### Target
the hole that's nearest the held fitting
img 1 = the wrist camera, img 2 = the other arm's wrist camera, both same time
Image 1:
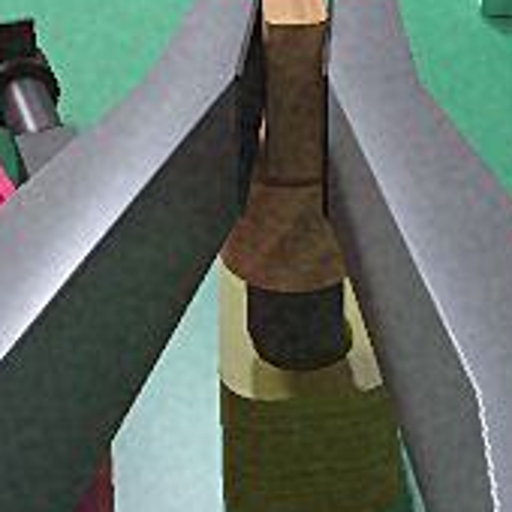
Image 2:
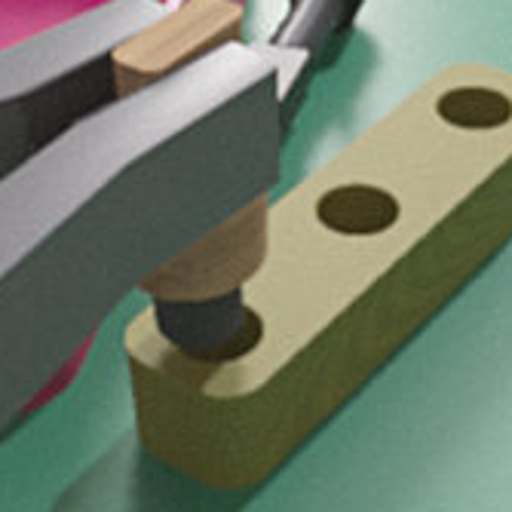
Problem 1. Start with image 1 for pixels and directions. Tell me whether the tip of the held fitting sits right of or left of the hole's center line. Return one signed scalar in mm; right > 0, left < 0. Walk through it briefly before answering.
Lower end at (296, 327), hole at (303, 335)
Gap along the axis ≈ 3.7 mm
Pushed straight in, it lands at (296, 348)
Its miss has a component of 7.3 px left
Scale that way ≈ 6.35 px/mm
Offset = 7.3 / 6.35 = 1.1 mm
Final answer: -1.1

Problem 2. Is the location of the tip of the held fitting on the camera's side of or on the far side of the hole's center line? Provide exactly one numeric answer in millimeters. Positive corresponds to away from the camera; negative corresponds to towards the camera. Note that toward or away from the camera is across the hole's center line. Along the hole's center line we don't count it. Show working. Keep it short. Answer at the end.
Image 1: lower end at (296, 327), hole at (303, 335)
Image 2: lower end at (199, 320), hole at (217, 330)
Let g be the gap along the axis, d the offset away from image 1's camera, and s the offset to the right in image 1
s ≈ -1.2 mm
In image 1 it looks 1.2 mm out along the axis: 0.8 g + 0.59 d = 1.2
In image 2 it looks -3.0 mm across the axis (right is positive): 0.71 d + 0.71 s = -3.0
Solving: g = 3.7 mm, d = -3.0 mm
Final answer: -3.0
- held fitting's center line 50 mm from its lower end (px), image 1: (292, 25)
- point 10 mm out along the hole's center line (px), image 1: (303, 279)
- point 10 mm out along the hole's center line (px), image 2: (214, 285)
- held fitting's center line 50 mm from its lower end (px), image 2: (180, 59)
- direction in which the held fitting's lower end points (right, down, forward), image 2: [0.02, 0.69, 0.73]
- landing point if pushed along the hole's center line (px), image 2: (200, 336)
